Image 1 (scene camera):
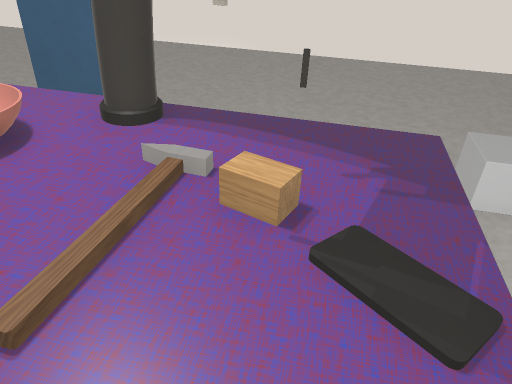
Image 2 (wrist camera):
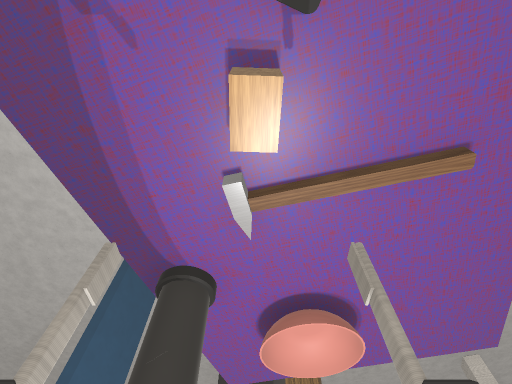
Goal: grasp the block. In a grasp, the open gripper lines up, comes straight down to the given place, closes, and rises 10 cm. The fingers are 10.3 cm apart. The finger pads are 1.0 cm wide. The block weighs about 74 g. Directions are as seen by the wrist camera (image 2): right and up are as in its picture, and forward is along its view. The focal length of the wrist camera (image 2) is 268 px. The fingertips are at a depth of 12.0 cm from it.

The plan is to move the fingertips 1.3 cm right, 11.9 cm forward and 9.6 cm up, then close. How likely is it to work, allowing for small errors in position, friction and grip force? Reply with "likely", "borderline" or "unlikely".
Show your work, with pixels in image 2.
Open fingertips: (201, 113) and (317, 113)
Their height above the table: 3.4 cm
Way in: clear.
The fingers overlap it by 0.7 cm from their tips.
Width at the pads: 4.4 cm
Once gripped, the pads press on it head-on.
Weight: about 74 g
Center of mass: (255, 110), 0.1 cm horizontally from the middle of where it's gripped
The pads can hold that.
Answer: likely
